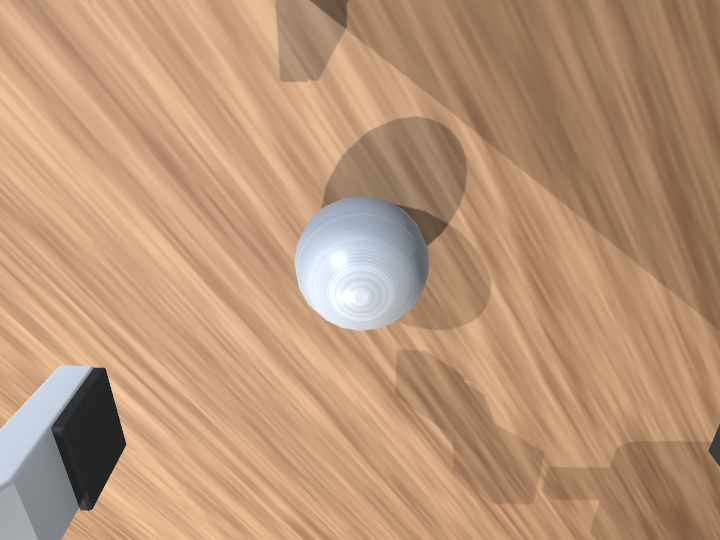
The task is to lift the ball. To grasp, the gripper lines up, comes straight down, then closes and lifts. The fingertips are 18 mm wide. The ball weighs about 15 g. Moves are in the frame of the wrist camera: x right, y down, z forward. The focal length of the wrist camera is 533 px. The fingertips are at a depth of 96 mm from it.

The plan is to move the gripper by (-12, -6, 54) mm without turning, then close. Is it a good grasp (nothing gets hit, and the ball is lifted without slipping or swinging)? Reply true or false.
false
